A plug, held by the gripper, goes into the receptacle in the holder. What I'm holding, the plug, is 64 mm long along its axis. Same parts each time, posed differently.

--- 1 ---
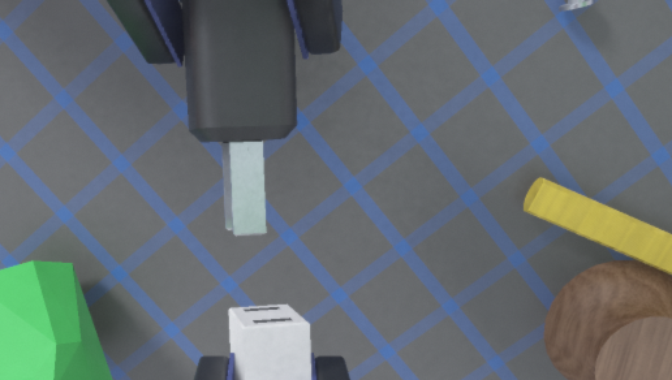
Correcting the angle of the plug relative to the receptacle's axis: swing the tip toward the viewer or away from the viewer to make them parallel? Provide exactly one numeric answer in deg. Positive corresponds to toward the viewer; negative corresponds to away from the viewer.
0.0
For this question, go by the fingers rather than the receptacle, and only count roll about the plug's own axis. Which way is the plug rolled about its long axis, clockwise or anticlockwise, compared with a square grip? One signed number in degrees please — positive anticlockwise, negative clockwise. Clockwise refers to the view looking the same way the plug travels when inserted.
22.2
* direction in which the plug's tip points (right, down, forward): [0.04, 0.98, 0.20]

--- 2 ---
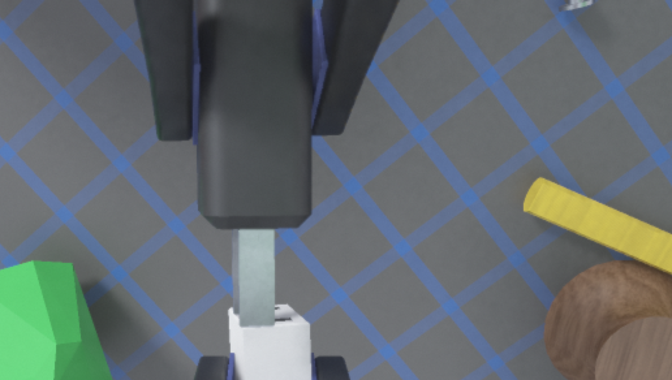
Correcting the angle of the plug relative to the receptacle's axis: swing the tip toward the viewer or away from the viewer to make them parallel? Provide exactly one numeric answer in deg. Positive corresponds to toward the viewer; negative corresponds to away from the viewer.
-1.1
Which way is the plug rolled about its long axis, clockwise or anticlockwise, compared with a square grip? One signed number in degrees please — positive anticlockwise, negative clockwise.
0.0
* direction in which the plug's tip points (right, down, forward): [0.00, 0.98, 0.18]

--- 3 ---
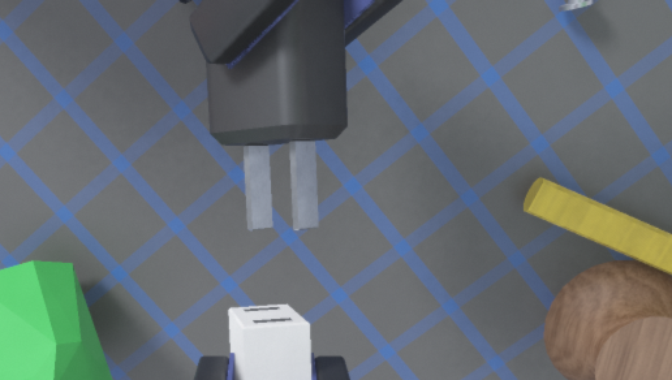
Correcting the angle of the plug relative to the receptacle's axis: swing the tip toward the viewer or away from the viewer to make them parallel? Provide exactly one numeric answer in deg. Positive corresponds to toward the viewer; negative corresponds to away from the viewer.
-2.8
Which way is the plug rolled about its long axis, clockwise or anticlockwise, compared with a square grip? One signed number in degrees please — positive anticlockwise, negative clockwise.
0.1
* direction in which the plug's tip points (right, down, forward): [0.05, 0.99, 0.16]

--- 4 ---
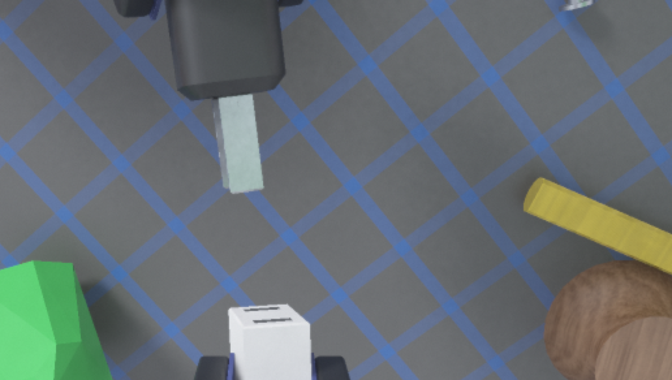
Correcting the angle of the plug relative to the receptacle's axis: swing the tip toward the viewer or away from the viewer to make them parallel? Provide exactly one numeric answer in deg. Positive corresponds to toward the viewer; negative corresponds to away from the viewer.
2.6
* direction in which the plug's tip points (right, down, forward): [0.12, 0.96, 0.25]
